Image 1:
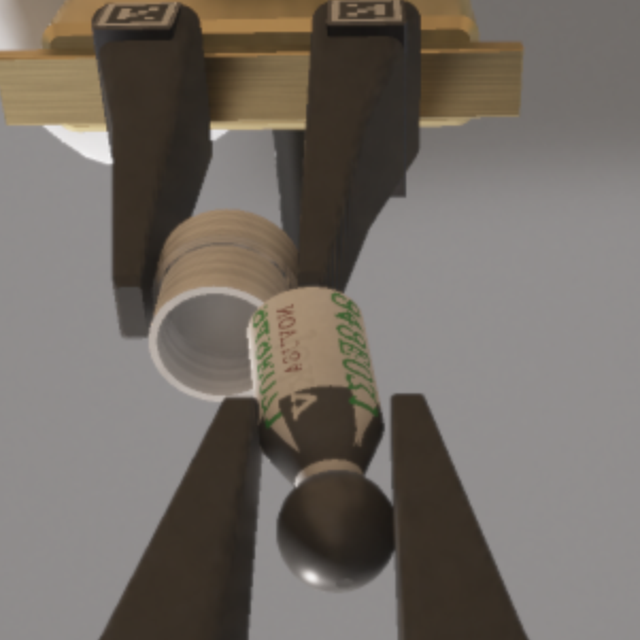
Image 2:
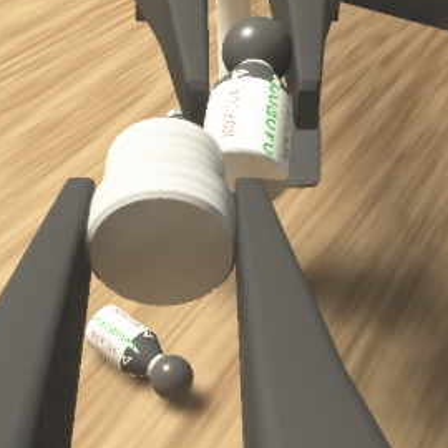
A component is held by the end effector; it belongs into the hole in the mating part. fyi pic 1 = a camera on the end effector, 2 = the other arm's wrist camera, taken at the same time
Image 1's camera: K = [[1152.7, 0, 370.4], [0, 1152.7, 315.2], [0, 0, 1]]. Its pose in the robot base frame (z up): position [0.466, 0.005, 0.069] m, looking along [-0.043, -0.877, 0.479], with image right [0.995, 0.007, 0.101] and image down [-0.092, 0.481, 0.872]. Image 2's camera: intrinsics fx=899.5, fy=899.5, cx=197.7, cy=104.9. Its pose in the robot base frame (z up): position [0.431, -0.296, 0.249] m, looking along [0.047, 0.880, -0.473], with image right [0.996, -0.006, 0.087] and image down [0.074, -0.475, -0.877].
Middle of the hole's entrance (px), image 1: (218, 346)
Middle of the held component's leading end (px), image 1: (305, 326)
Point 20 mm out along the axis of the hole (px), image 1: (205, 423)
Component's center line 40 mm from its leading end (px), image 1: (339, 550)
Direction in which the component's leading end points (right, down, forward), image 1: [-0.15, -0.72, 0.68]
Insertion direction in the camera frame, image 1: [-0.01, -0.54, 0.84]
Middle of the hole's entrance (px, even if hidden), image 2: (165, 167)
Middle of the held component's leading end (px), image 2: (241, 180)
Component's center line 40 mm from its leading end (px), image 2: (258, 42)
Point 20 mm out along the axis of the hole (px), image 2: (168, 109)
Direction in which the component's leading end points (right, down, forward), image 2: [-0.13, 0.71, -0.69]
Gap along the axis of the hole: 5 mm
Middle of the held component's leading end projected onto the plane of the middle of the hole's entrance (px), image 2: (242, 195)
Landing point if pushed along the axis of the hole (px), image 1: (306, 309)
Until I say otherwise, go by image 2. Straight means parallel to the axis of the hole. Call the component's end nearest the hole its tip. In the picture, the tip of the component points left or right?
left
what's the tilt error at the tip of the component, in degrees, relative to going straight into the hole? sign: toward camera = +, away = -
-14°
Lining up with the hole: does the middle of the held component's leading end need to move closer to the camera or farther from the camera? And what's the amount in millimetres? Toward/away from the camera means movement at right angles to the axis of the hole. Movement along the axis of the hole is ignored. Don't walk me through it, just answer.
Closer, 7 mm
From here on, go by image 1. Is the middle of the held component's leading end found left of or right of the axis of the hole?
Right
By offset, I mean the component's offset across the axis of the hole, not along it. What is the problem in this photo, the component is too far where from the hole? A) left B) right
B
